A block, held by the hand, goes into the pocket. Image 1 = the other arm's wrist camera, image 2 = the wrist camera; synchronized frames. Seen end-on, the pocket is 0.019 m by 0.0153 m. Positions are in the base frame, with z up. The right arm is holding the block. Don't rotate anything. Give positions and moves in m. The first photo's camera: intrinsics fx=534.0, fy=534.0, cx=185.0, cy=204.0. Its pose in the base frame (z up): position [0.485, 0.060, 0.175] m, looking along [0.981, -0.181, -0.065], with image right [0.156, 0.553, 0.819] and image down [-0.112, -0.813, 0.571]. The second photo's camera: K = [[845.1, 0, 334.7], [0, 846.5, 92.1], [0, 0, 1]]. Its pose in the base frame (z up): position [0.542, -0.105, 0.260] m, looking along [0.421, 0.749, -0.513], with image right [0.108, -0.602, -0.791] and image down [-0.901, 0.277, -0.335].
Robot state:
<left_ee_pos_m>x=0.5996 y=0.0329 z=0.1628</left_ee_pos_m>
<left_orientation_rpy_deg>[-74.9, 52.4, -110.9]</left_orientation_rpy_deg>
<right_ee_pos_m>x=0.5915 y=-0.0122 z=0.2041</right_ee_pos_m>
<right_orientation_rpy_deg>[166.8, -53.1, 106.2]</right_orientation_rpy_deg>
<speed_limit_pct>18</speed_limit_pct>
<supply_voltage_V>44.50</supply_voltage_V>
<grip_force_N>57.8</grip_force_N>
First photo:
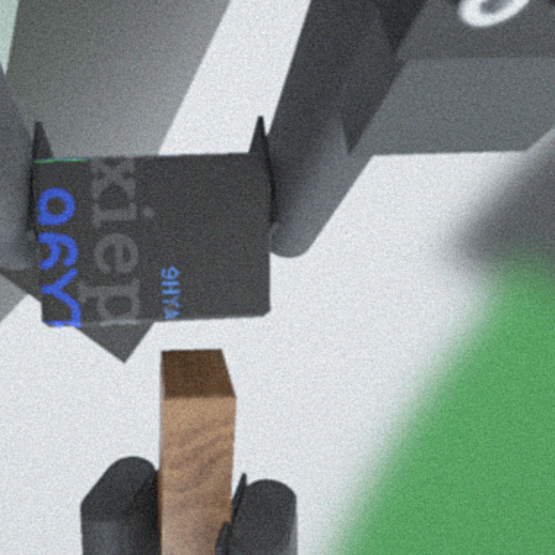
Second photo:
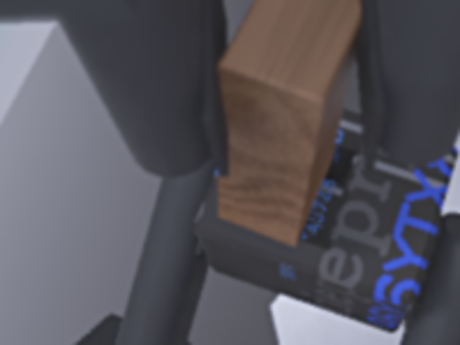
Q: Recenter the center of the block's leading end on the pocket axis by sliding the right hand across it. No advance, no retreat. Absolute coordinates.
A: x=0.5980 y=-0.0143 z=0.2011
